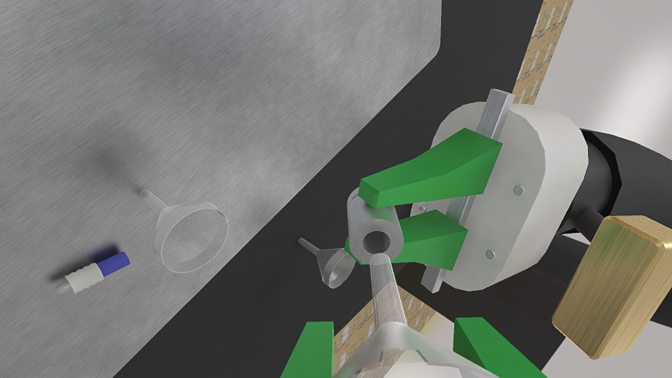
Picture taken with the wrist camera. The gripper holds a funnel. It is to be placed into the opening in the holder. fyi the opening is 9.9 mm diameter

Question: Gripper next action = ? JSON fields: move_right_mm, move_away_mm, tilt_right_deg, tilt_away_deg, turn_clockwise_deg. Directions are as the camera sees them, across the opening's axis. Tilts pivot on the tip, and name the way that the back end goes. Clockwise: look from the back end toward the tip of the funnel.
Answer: {"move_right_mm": 0.0, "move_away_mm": 0.0, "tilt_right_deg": 0, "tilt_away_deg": 0, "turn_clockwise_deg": 0}
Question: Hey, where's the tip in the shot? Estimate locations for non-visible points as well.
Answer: (379, 261)
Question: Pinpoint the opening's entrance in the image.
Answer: (376, 242)
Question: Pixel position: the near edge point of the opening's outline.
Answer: (374, 231)
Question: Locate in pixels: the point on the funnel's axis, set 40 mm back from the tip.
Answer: (397, 363)
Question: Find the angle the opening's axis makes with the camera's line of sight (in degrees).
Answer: 33.9 deg
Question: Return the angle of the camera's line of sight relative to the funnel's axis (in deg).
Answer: 36.7 deg
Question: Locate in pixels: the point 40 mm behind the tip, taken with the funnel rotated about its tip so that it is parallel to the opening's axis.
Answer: (397, 363)
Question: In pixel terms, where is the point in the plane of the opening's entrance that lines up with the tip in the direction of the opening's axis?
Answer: (376, 242)
